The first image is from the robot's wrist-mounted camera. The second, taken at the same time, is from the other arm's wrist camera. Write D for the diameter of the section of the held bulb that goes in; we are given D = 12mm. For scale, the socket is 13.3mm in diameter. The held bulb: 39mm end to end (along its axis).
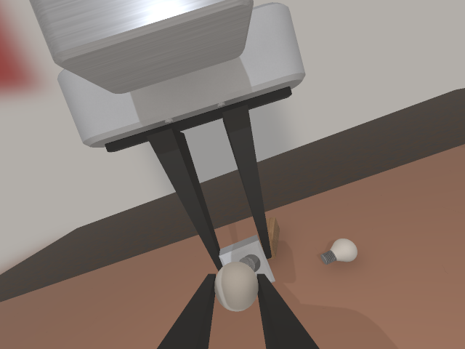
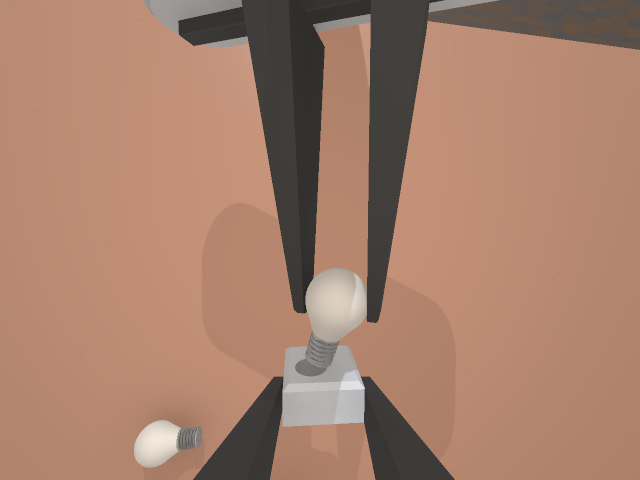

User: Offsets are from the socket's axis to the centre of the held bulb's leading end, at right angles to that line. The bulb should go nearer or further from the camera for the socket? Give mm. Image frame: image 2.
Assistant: Further, 1.9 mm.

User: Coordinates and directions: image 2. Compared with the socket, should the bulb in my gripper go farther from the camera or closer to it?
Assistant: It should go farther from the camera.

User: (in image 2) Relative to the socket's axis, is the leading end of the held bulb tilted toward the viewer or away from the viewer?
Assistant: Away

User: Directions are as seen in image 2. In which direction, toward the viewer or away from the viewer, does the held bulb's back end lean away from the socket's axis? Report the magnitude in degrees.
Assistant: Toward, 5 deg

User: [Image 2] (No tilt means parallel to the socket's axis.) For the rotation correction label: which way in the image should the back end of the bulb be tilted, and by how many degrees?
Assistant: Left, 16°

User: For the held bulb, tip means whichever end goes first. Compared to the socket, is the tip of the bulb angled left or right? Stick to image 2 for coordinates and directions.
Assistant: Left.
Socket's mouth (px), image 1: (251, 263)
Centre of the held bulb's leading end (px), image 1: (246, 265)
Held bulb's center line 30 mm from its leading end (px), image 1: (234, 288)
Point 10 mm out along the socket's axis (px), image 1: (252, 270)
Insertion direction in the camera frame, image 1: [0.01, 0.00, 1.00]
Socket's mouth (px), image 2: (311, 366)
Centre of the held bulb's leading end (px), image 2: (318, 358)
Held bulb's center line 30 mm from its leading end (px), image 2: (339, 292)
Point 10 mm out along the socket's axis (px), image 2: (311, 344)
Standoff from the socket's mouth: 4.8 mm
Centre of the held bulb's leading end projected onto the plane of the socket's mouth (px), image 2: (318, 369)
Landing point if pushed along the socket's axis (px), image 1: (246, 262)

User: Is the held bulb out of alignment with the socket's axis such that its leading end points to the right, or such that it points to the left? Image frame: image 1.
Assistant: Right

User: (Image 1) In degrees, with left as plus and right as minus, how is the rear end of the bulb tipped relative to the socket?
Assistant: +16°
